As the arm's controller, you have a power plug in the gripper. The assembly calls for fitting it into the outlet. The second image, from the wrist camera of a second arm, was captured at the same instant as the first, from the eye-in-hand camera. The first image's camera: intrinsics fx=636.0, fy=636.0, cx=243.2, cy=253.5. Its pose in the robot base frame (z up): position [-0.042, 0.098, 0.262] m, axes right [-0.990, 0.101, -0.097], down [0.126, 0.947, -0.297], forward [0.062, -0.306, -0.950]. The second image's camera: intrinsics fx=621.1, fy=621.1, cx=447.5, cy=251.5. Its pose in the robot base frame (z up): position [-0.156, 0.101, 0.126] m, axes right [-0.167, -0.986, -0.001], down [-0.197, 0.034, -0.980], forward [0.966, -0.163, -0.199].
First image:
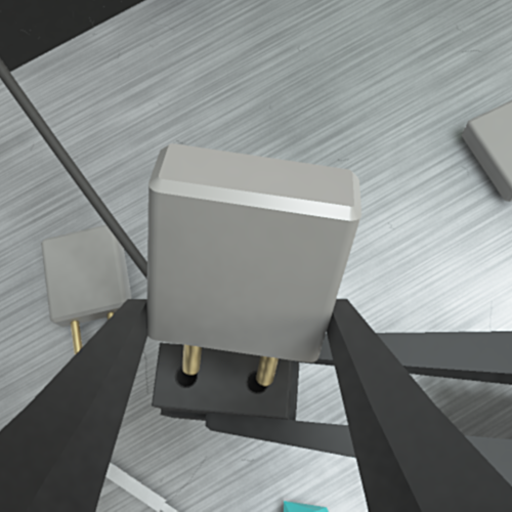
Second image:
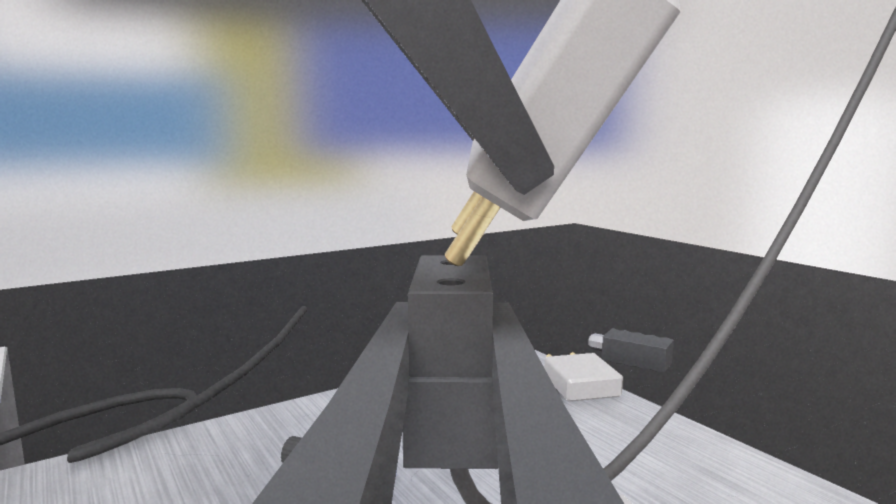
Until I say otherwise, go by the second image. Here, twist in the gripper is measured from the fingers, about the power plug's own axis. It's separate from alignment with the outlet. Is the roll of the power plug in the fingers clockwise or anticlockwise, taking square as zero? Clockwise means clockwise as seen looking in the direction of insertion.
Clockwise
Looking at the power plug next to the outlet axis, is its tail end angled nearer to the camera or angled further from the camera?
Nearer
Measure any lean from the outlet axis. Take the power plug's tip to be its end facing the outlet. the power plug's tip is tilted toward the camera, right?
no
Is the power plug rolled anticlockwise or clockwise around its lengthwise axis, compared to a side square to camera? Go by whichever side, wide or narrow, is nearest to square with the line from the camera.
Anticlockwise
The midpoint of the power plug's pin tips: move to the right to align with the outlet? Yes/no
No
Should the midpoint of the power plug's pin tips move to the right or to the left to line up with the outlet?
Left
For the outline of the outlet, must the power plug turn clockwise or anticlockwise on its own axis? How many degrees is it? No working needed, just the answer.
0 degrees
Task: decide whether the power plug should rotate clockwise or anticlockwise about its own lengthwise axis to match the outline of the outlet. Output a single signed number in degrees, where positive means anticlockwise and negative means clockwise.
0
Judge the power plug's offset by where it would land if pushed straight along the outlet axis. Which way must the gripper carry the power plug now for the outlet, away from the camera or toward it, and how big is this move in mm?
Away from the camera, 2.4 mm.
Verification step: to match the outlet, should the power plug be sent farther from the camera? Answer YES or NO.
YES
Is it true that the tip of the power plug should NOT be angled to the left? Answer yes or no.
yes
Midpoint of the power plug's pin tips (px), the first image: (227, 374)
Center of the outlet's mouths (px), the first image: (221, 379)
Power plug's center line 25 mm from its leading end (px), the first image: (238, 307)
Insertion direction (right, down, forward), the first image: [0.10, 0.29, 0.95]
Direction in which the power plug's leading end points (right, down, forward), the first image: [-0.11, 0.74, 0.67]
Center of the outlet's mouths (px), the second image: (452, 271)
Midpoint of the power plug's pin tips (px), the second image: (455, 246)
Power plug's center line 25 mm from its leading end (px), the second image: (517, 150)
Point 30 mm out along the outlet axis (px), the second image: (451, 136)
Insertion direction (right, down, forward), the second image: [0.01, 0.98, 0.20]
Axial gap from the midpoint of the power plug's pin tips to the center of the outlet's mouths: 6.3 mm
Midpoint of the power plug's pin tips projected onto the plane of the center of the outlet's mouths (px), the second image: (455, 273)
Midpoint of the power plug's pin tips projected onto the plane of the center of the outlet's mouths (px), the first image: (230, 376)
